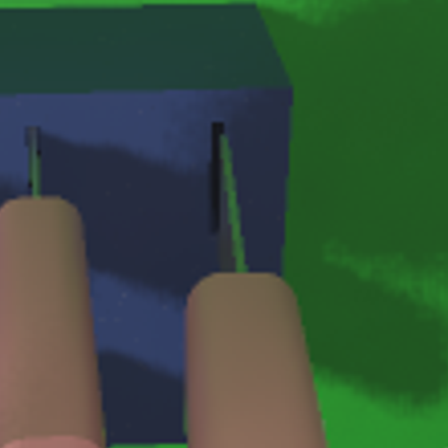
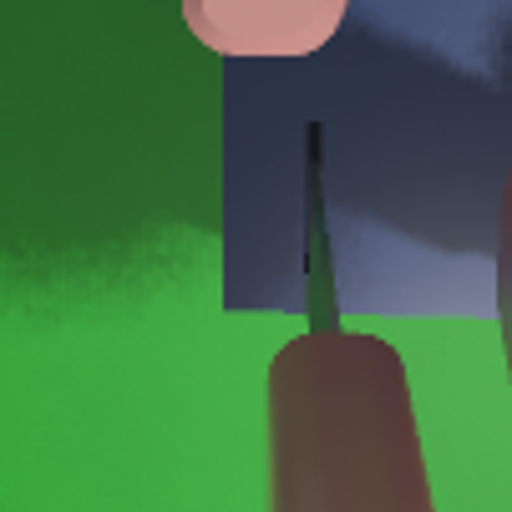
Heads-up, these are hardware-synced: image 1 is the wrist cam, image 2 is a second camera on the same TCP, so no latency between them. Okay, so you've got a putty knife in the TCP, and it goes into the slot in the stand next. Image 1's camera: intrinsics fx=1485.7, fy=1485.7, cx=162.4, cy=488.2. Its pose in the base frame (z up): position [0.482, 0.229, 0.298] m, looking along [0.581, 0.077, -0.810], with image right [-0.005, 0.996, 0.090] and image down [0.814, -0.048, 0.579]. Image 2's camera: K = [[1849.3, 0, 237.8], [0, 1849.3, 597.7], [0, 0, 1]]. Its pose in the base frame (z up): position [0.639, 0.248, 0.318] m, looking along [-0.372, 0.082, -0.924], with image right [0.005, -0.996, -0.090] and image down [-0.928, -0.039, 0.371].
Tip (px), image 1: (221, 186)
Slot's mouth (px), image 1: (216, 179)
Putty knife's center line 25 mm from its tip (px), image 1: (226, 232)
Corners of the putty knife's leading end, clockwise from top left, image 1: (220, 135), (224, 135), (222, 235), (218, 235)
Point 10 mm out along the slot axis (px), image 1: (222, 202)
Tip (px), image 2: (311, 225)
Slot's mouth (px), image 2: (313, 199)
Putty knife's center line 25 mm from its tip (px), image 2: (317, 283)
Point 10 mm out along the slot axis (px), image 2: (310, 211)
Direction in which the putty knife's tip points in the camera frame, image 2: [0.00, -0.48, 0.88]
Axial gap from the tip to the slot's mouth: 8.1 mm
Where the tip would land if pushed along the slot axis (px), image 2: (314, 214)
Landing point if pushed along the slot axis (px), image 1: (215, 167)
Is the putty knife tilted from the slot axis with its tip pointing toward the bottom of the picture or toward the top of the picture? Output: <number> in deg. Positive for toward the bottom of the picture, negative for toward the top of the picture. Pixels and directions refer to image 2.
-6.9
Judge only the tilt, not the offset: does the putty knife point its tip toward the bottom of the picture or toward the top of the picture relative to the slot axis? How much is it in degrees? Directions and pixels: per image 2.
6.9° up
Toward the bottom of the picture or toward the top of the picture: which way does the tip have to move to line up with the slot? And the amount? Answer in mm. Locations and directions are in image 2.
2.2 mm up
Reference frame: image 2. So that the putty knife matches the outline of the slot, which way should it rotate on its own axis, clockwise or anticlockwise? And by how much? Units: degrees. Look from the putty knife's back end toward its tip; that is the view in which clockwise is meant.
0.0°
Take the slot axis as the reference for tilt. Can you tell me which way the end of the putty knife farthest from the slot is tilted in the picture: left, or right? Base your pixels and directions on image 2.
Right
